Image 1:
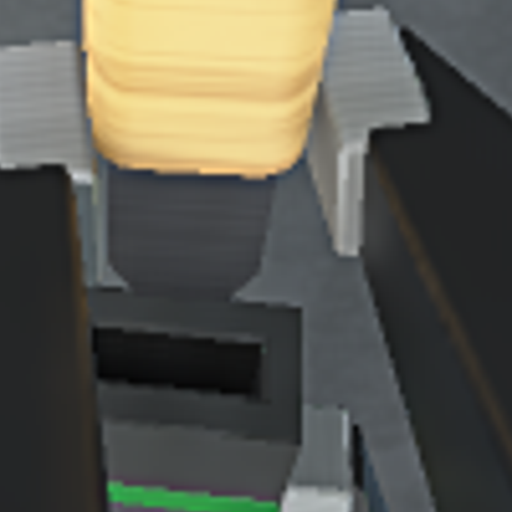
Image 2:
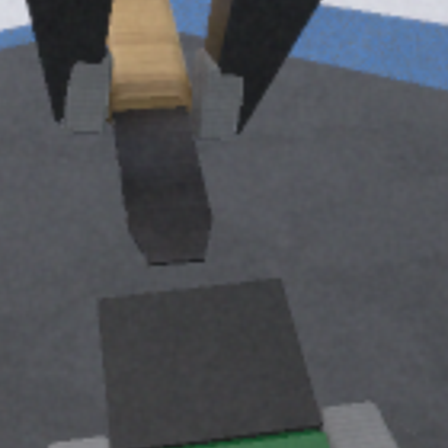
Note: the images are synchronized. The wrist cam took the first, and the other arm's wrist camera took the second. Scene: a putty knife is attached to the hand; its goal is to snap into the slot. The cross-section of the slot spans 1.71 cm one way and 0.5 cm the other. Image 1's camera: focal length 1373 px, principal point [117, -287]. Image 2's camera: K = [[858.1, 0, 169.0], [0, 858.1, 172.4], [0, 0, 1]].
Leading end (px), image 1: [181, 294]
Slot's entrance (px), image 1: [176, 358]
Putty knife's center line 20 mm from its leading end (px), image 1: [188, 204]
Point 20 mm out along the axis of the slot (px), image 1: [183, 283]
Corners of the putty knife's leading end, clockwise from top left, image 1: [136, 288], [225, 294], [225, 301], [136, 295]
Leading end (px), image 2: [177, 262]
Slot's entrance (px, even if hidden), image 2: [188, 314]
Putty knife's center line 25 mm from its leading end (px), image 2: [156, 150]
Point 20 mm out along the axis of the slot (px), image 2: [169, 209]
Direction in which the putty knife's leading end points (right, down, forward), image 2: [0.14, 0.70, -0.70]
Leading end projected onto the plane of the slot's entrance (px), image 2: [188, 323]
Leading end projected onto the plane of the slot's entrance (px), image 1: [177, 335]
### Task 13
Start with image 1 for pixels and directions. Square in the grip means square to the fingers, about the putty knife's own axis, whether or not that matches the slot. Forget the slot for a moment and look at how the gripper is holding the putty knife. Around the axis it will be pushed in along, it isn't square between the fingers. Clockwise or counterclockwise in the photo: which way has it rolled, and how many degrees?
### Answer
clockwise, 10.3 degrees
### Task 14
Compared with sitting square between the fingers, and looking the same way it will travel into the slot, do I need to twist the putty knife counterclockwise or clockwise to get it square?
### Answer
counterclockwise
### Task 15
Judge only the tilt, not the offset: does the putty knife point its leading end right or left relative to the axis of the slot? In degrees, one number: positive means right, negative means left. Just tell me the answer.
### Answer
0.1
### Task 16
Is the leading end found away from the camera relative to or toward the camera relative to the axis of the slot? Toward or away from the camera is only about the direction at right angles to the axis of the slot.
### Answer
Away
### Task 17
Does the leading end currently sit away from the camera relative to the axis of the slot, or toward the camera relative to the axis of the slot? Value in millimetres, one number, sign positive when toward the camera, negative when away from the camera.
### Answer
-2
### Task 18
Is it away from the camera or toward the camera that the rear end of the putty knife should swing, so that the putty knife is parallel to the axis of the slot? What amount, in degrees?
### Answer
0.8° toward
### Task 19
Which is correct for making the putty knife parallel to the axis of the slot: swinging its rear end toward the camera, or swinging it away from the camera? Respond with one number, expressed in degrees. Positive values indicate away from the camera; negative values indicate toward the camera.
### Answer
-0.8
